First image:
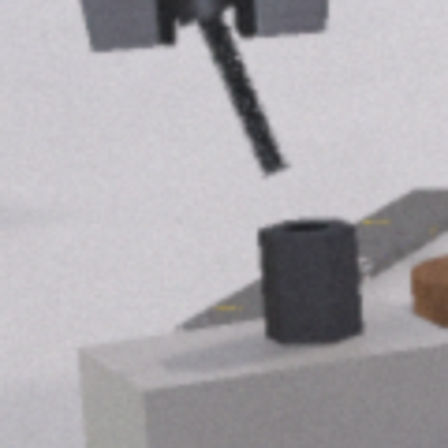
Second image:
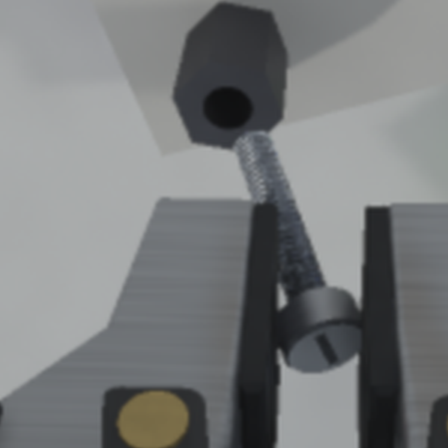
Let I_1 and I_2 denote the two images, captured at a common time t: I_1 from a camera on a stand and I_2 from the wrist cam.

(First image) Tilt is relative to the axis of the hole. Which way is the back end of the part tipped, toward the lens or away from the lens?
Away from the lens

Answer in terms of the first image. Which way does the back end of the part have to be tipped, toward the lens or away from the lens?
Toward the lens

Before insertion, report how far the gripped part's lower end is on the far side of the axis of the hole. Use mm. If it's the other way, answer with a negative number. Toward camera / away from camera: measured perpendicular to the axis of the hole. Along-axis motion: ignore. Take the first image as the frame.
-0.5

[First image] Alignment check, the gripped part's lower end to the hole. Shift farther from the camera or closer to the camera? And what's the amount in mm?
0.5 mm farther

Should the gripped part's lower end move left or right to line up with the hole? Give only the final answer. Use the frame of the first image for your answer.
right

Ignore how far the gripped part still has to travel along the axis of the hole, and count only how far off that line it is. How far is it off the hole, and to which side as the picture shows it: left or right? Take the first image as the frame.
3.1 mm to the left
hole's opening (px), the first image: (306, 227)
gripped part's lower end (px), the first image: (276, 173)
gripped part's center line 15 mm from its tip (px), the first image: (228, 61)
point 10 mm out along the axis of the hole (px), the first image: (300, 148)
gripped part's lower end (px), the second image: (252, 143)
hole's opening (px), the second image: (227, 108)
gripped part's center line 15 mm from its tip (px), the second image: (294, 259)
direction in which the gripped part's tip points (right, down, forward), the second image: [-0.28, -0.63, 0.72]
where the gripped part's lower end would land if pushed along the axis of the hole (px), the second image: (257, 105)
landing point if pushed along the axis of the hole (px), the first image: (280, 230)
